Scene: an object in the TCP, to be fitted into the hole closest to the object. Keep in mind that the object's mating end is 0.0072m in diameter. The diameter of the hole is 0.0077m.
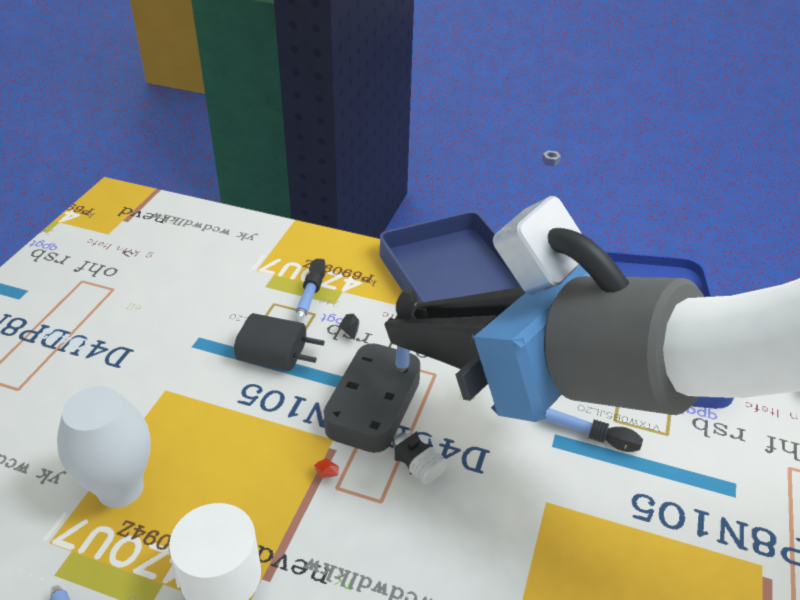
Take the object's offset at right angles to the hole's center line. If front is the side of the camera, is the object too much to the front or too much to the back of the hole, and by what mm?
Too much to the front, 4 mm.
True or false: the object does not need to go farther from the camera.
False
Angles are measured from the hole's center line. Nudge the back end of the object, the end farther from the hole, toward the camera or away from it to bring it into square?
Toward the camera
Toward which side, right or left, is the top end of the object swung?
right
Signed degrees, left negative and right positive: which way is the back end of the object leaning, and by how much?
+2°
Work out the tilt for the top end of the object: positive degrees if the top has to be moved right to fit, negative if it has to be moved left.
-2°
